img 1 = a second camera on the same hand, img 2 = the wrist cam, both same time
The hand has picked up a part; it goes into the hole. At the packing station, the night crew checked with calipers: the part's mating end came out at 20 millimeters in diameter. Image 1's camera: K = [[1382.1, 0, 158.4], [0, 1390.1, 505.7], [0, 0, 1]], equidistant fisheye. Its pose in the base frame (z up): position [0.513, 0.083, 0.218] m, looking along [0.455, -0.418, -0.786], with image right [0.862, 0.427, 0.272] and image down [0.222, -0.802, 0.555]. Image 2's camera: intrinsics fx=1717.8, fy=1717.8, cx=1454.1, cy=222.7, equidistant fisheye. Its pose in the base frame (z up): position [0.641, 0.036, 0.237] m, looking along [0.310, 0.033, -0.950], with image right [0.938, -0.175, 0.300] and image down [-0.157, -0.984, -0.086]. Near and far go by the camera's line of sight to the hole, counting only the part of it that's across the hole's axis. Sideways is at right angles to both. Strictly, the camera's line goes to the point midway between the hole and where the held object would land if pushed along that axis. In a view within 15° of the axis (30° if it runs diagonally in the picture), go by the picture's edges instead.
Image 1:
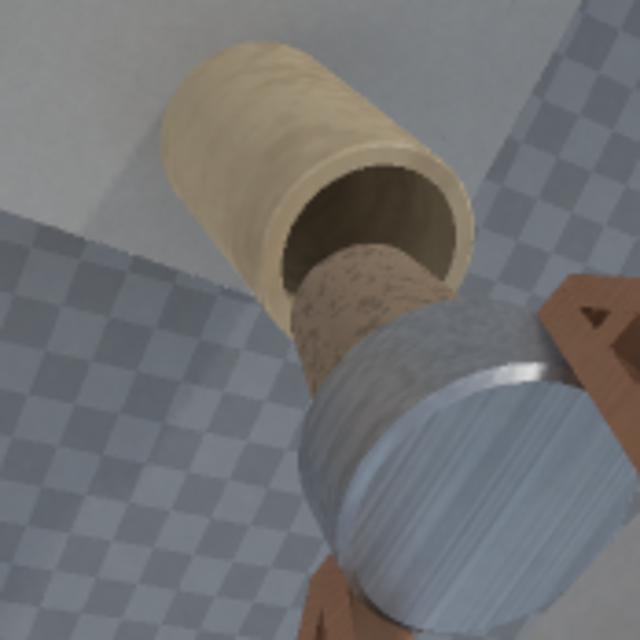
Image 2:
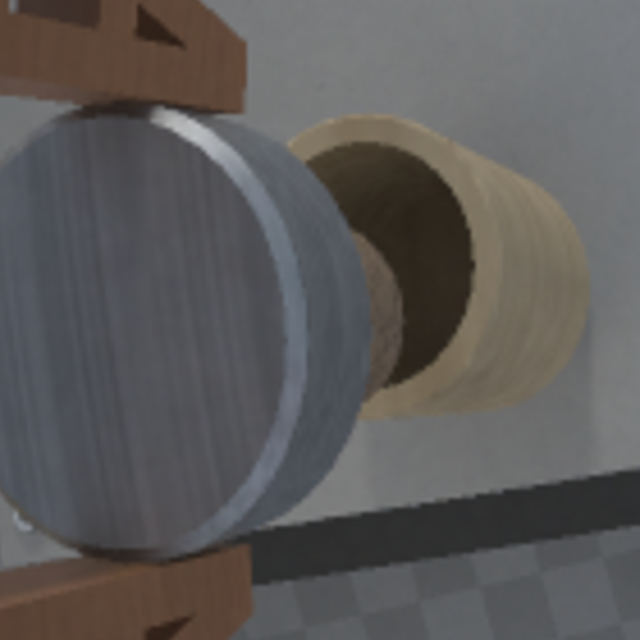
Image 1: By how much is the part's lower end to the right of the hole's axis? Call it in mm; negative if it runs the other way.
-4.9
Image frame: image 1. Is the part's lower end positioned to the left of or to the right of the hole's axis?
left
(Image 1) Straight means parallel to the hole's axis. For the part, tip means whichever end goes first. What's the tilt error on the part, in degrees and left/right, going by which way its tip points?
4° right
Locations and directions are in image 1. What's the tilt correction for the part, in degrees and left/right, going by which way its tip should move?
4° left
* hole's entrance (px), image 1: (370, 254)
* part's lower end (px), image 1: (360, 310)
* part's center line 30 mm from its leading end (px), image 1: (470, 473)
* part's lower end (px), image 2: (318, 319)
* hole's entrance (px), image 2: (361, 265)
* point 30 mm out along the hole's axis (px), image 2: (227, 237)
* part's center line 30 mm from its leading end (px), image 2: (150, 330)
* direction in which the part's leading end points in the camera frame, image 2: [-0.26, 0.03, 0.97]
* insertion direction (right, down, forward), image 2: [-0.30, 0.09, 0.95]
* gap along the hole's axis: 6.9 mm
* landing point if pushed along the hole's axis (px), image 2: (345, 322)
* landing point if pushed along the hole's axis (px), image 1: (336, 282)
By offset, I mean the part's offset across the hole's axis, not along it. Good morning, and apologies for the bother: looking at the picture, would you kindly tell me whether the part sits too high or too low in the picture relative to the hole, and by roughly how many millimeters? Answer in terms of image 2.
Too low, by 4.8 mm
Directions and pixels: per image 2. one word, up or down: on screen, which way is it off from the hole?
down
